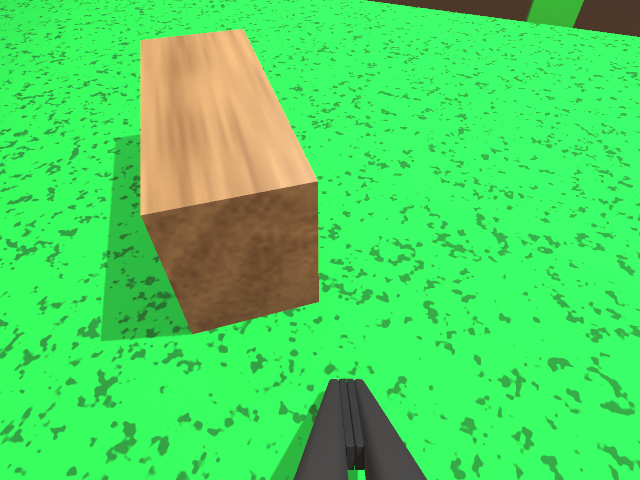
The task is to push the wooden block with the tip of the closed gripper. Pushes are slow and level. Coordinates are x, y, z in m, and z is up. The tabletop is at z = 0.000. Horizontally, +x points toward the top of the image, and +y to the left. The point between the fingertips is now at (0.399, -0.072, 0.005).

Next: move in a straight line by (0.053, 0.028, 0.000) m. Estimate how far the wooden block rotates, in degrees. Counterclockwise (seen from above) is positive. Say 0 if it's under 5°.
0

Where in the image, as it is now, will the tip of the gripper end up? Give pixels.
(274, 267)

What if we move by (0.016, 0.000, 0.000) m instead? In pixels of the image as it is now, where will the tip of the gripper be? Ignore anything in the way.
(344, 343)
